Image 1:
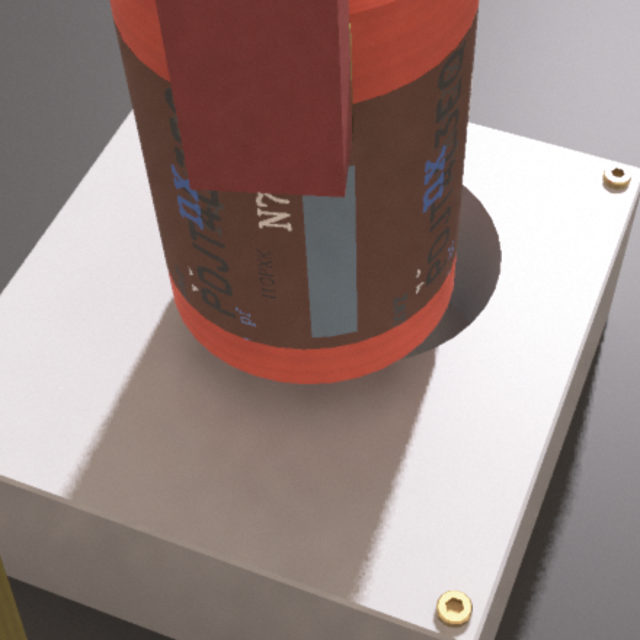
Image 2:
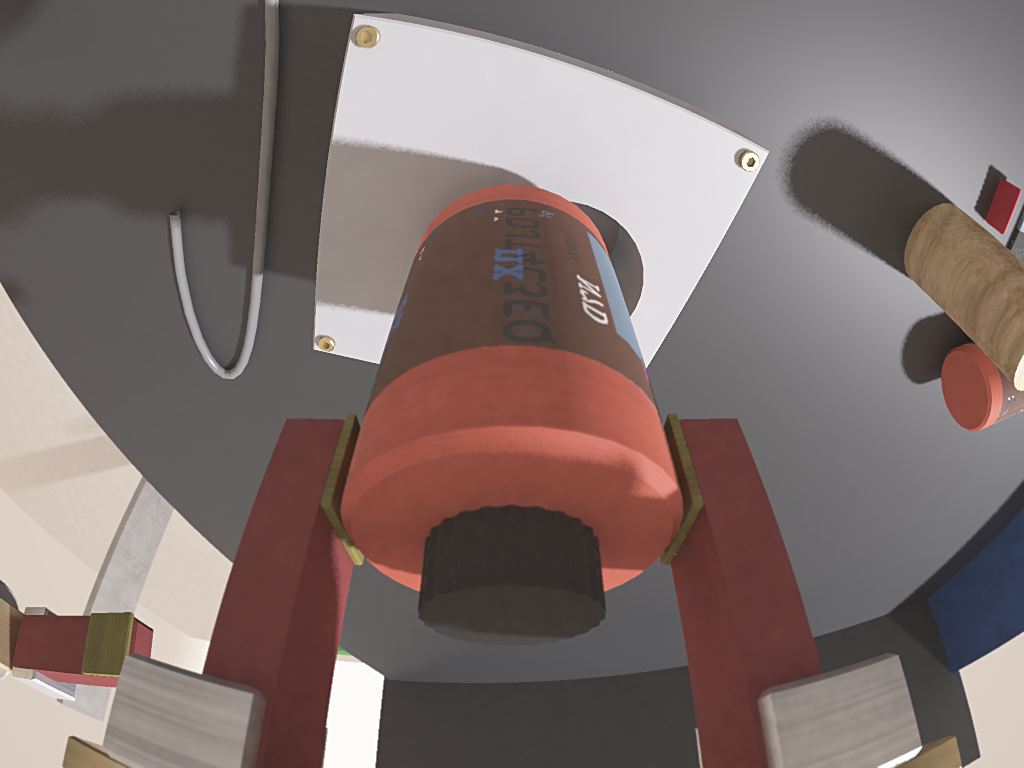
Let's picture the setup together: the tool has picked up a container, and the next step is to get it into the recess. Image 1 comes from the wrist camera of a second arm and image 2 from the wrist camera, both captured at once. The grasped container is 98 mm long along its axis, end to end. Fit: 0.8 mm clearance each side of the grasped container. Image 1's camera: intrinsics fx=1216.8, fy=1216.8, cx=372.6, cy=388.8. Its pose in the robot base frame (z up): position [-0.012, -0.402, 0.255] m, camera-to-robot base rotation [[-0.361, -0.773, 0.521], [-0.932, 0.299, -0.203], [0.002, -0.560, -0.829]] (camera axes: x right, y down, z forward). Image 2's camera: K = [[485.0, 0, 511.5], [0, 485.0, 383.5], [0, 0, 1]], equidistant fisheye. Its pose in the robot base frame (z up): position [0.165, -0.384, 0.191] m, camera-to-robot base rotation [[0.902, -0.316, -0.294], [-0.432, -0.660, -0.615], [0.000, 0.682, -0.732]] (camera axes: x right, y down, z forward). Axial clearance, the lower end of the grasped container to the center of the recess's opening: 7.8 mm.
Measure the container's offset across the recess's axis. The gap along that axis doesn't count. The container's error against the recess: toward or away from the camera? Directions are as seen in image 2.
Toward

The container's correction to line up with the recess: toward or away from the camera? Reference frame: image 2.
Away

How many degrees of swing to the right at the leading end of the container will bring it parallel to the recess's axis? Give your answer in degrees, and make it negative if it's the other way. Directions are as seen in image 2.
0
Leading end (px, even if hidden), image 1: (313, 273)
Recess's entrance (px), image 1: (364, 251)
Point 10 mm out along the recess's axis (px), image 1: (364, 218)
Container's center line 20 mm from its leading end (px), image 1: (309, 204)
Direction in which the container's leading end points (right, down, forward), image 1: [0.00, 0.56, 0.83]
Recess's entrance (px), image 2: (554, 285)
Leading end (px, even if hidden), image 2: (511, 272)
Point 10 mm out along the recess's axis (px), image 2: (556, 303)
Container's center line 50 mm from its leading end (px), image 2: (511, 394)
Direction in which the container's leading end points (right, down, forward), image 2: [0.00, -0.68, 0.73]
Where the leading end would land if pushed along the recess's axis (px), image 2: (511, 259)
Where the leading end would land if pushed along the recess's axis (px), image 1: (315, 298)
